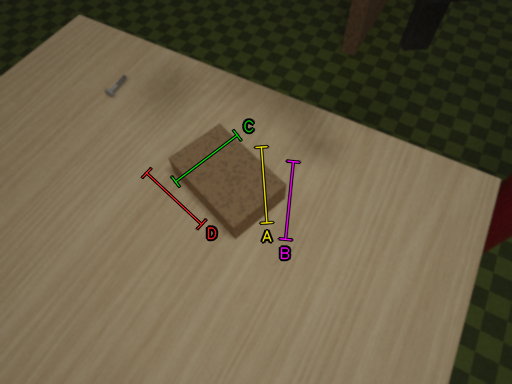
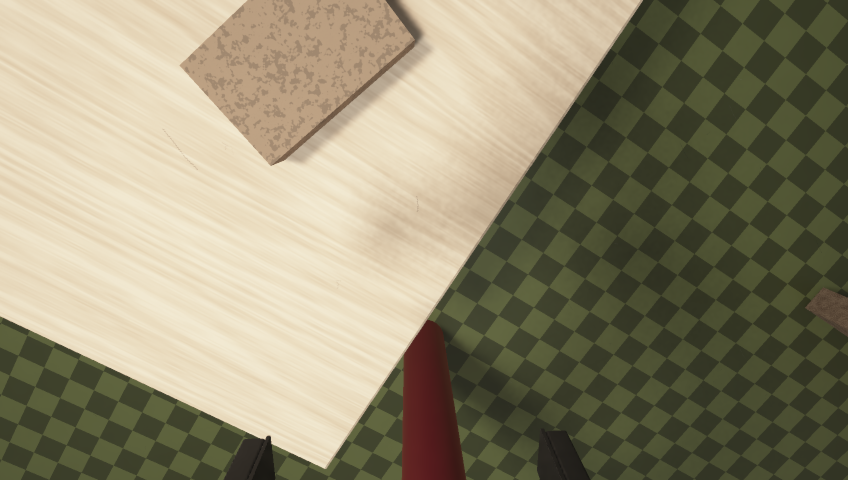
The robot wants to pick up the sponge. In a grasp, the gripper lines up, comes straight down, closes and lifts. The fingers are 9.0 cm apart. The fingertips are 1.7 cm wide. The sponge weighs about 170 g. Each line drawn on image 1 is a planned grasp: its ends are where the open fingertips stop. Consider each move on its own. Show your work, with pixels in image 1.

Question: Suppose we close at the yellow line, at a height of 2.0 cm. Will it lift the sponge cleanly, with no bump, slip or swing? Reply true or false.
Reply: Open fingertips: [261, 147] and [266, 222]
Way in: clear.
The fingers overlap it by 1.0 cm from their tips.
They meet a corner or a slope.
That's too steep for friction to hold.
Answer: false

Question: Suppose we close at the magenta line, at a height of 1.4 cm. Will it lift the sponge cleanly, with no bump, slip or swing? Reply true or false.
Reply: Open fingertips: [285, 239] and [293, 161]
Way in: clear.
The fingers overlap it by 1.6 cm from their tips.
They meet a corner or a slope.
That's too steep for friction to hold.
Answer: false

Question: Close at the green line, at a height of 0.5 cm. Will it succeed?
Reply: Open fingertips: [175, 181] and [237, 135]
Way in: clear.
The fingers overlap it by 2.4 cm from their tips.
Width at the pads: 6.9 cm
Once gripped, the pads press on it head-on.
Weight: about 170 g
Center of mass: [227, 178], 4.1 cm horizontally from the middle of where it's gripped
The pads can hold that.
Answer: Yes
